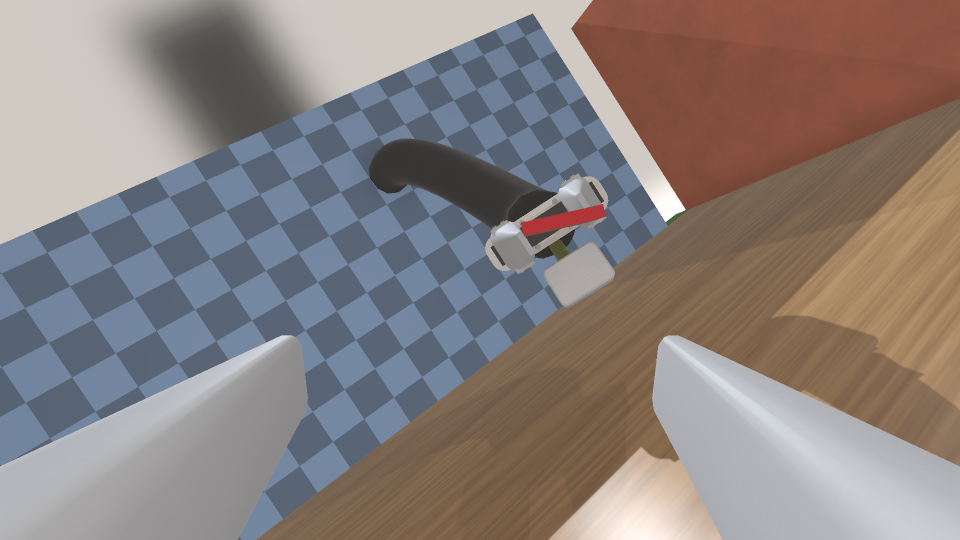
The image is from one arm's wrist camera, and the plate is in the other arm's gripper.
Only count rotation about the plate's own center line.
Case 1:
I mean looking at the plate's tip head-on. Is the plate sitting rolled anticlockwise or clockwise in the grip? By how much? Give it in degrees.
Clockwise, 20 degrees
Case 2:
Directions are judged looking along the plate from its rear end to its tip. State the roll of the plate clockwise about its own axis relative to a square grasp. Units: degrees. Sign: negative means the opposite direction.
-20
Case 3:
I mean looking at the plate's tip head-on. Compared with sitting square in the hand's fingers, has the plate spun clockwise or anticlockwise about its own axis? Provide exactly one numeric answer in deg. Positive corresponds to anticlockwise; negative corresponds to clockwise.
-20
